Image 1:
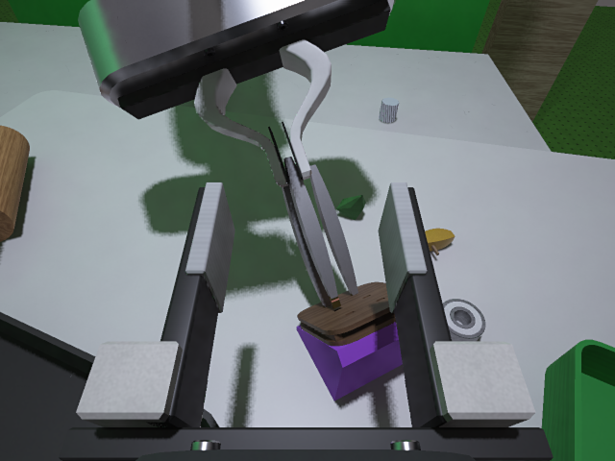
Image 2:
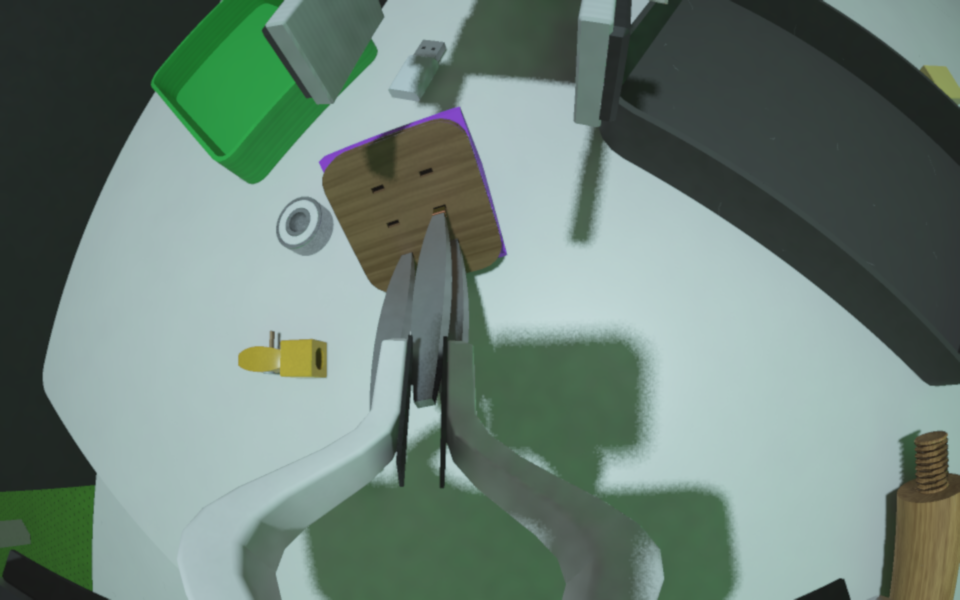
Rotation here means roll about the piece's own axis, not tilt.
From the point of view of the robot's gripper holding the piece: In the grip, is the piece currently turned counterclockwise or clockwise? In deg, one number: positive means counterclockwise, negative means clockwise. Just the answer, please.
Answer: 22
